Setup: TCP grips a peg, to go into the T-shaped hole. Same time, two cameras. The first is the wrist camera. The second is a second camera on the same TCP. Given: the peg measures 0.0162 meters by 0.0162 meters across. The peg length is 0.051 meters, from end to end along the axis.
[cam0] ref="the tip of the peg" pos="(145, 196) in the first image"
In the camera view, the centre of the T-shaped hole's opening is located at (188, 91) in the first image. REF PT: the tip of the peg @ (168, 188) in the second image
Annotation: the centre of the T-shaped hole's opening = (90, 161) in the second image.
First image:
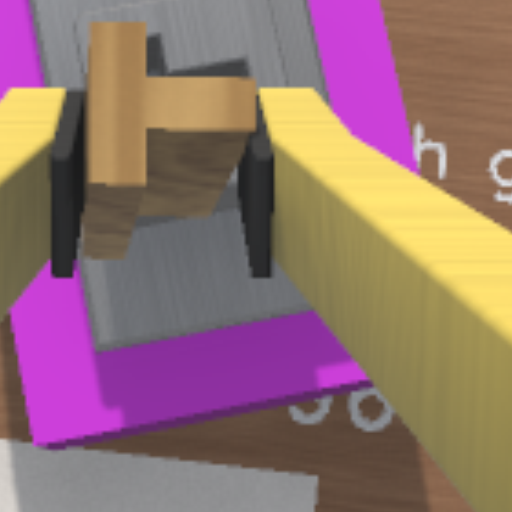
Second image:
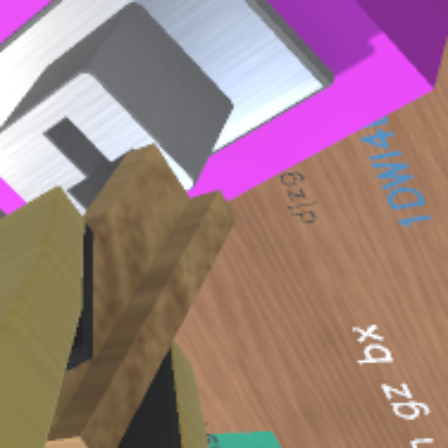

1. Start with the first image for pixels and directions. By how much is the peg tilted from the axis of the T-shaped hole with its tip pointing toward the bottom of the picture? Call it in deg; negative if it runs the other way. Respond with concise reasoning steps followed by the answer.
Tip at (145, 196)
50 mm back along its center line: (171, 105)
If it were straight, that would be at (144, 112)
The difference has a component of 6.8 px toward the top of the picture
At about 9.97 px/mm, that's 6.8 / 9.97 = 0.7 mm
Its back end leans asin(0.7 / 50) = 1° that way, so its tip points toward the bottom of the picture
Answer: 1

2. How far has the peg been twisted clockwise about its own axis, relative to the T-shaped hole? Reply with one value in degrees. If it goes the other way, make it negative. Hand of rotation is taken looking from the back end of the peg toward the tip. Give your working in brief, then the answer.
Across its tip, its midline runs from (82, 195) to (208, 196)
Matched to the T-shaped hole, that would run from (83, 207) to (207, 184)
So it's rolled about 11° clockwise
Answer: 11

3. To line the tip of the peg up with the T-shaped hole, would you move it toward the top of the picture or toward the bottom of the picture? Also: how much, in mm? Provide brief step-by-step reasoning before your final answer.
Tip at (145, 196), T-shaped hole at (188, 91)
Gap along the axis ≈ 7.0 mm
Pushed straight in, it lands at (145, 204)
Its miss has a component of 113.5 px toward the bottom of the picture
Scale that way ≈ 7.41 px/mm
Offset = 113.5 / 7.41 = 15.3 mm
Answer: 15.3 mm up
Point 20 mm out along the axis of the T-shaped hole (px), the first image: (191, 54)
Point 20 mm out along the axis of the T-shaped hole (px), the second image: (42, 237)
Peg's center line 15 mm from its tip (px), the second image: (131, 246)
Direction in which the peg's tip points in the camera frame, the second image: [0.44, -0.51, 0.74]
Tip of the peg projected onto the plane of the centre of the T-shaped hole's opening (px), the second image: (181, 162)
